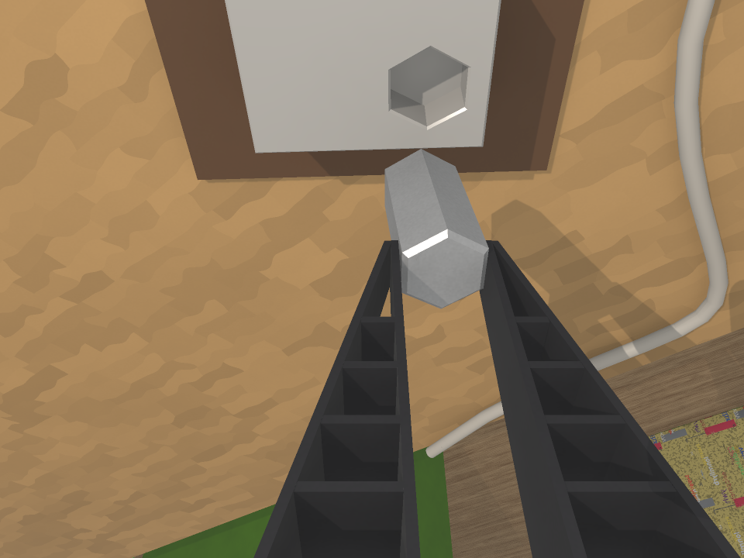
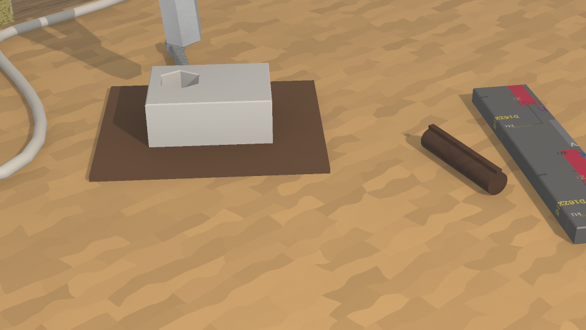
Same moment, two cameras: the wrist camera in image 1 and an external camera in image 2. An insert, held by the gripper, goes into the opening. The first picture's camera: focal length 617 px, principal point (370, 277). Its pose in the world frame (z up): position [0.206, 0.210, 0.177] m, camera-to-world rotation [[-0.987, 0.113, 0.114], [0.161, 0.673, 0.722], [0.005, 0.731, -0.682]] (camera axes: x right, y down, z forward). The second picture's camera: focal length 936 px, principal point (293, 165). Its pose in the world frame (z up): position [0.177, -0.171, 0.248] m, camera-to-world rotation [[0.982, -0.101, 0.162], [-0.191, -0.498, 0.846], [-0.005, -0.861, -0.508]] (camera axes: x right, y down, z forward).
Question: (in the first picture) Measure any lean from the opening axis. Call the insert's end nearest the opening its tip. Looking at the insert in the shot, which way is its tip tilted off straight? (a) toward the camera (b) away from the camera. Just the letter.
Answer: b

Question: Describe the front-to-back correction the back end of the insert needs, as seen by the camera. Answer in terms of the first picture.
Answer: Leaning away from the camera

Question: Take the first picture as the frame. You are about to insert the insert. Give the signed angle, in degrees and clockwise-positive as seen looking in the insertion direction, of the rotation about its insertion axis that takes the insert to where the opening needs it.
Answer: -2°

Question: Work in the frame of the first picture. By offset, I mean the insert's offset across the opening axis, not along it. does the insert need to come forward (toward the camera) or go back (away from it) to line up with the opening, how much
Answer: forward, 18 mm

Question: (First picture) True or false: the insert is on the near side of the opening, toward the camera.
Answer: False

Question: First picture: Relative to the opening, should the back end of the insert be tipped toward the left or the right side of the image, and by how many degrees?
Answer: Toward the left side, 6 degrees
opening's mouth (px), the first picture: (428, 90)
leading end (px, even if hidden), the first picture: (418, 183)
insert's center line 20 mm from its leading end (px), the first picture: (430, 222)
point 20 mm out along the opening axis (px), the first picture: (434, 133)
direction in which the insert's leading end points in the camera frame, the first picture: [-0.07, -0.60, 0.80]
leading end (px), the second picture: (184, 38)
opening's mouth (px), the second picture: (179, 79)
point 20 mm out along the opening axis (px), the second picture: (176, 45)
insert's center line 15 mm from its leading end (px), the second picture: (180, 14)
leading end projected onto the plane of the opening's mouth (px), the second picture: (186, 65)
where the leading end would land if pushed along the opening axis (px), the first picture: (415, 148)

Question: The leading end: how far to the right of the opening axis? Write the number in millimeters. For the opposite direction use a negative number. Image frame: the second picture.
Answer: 4
